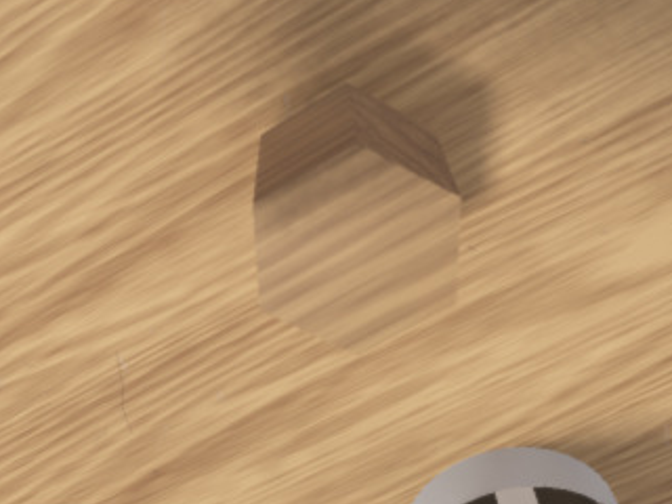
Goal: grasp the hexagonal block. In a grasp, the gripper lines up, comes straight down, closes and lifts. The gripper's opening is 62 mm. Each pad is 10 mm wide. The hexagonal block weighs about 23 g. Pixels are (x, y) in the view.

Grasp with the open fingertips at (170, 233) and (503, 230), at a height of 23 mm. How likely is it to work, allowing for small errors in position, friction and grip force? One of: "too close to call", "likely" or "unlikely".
likely
